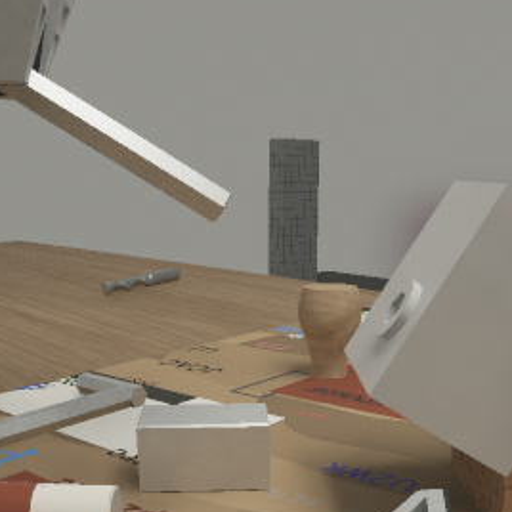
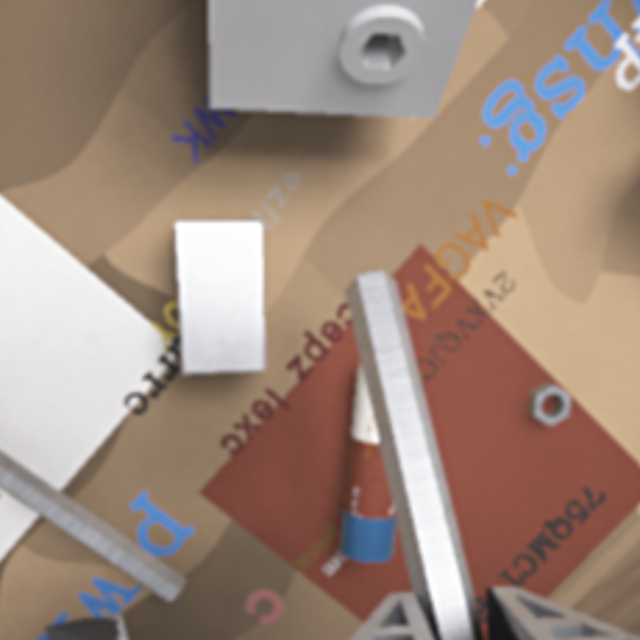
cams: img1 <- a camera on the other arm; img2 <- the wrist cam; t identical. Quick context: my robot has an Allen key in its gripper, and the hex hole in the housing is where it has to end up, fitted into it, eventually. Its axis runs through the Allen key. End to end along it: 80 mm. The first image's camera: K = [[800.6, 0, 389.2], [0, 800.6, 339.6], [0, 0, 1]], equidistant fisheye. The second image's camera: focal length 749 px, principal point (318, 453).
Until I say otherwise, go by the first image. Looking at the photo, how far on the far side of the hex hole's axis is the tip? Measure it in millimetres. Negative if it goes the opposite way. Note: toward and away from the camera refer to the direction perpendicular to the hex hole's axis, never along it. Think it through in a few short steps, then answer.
The first image: tip at (222, 208), hex hole at (394, 307)
The second image: tip at (369, 282), hex hole at (382, 51)
Let g be the gap along the axis, d the offset away from the first image's camera, and s the offset downward in the first image
s ≈ 2.0 mm
In the first image it looks 43.6 mm out along the axis: 0.97 g + 0.24 d = 43.6
In the second image it looks -5.4 mm across the axis (right is positive): -0.97 d - 0.23 s = -5.4
Solving: g = 43.7 mm, d = 5.1 mm
Answer: 5.1

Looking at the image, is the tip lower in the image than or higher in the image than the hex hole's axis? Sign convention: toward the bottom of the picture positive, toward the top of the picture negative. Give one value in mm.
2.0

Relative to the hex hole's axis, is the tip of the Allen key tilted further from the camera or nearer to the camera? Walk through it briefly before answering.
Tip at (222, 208)
50 mm back along its center line: (30, 89)
If it were straight, that would be at (36, 92)
The difference has a component of 8.7 px nearer to the camera
At about 1.24 px/mm, that's 8.7 / 1.24 = 7.0 mm
Its rear end leans asin(7.0 / 50) = 8° that way, so its tip points further from the camera
Answer: further

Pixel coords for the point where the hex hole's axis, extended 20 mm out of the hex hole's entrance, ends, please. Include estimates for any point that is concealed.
(319, 259)

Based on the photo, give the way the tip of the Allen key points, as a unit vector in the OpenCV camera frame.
[0.78, 0.48, 0.39]

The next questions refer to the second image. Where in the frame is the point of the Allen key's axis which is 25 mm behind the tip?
(404, 429)

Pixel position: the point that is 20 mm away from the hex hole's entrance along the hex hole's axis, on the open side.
(391, 148)

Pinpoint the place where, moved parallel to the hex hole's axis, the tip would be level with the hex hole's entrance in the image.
(351, 60)

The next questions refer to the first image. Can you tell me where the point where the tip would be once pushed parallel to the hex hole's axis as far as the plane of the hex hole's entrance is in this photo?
(385, 312)
